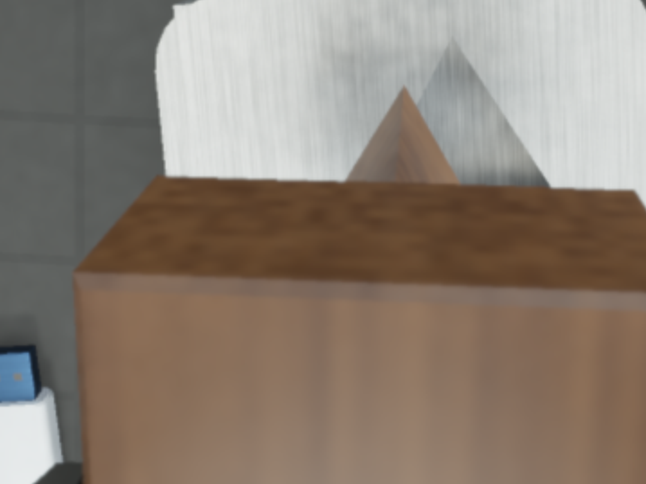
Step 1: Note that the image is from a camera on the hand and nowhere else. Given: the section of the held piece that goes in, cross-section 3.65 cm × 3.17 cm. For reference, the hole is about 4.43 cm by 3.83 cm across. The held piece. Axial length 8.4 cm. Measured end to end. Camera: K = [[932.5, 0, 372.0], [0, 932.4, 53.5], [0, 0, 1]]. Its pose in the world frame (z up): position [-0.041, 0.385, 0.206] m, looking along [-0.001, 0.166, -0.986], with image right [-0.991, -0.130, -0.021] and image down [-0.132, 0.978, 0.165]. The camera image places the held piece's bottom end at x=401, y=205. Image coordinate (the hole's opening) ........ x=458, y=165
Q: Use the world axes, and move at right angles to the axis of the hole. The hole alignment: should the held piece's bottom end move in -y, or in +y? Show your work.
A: Move right ≈ 11.2 mm, along [-0.96, -0.27, 0.00]
Move away from the camera ≈ 1.4 mm, along [-0.27, 0.96, 0.00]
y: 11.2 × -0.27 + 1.4 × 0.96 = -1.7 mm
So: -y
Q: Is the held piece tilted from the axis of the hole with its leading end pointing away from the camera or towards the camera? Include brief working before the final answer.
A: If it were straight, the held piece would be seen about 19° from end-on
It's seen about 21° from end-on
Its back end leans 21 - 19 = 2° away from the camera, so its leading end points towards the camera
So: towards
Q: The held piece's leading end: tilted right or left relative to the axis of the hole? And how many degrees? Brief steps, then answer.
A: Leading end at x=401, y=205
50 mm back along its center line: x=391, y=355
If it were straight, that would be at x=406, y=343
The difference has a component of 16.1 px left
At about 8.49 px/mm, that's 16.1 / 8.49 = 1.9 mm
Its back end leans asin(1.9 / 50) = 2° that way, so its leading end points right
So: right, 2 degrees
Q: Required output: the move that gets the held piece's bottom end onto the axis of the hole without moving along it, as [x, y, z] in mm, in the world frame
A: [-11.2, -1.7, 0.0]
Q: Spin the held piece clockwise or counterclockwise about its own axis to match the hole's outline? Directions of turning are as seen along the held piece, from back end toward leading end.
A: counterclockwise
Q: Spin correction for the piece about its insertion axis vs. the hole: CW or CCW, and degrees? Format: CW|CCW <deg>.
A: CCW 4
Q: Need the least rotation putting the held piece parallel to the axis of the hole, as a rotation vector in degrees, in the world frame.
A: [2, -2, 0]
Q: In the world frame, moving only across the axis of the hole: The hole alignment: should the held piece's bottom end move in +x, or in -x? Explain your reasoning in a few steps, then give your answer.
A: Move right ≈ 11.2 mm, along [-0.96, -0.27, 0.00]
Move away from the camera ≈ 1.4 mm, along [-0.27, 0.96, 0.00]
x: 11.2 × -0.96 + 1.4 × -0.27 = -11.1 mm
So: -x
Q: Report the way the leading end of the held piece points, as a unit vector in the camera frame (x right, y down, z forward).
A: [0.05, -0.20, 0.98]
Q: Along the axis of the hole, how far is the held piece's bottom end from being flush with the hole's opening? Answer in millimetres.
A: 23.2 mm
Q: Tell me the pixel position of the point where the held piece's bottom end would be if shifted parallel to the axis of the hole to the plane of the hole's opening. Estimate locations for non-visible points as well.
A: x=400, y=166
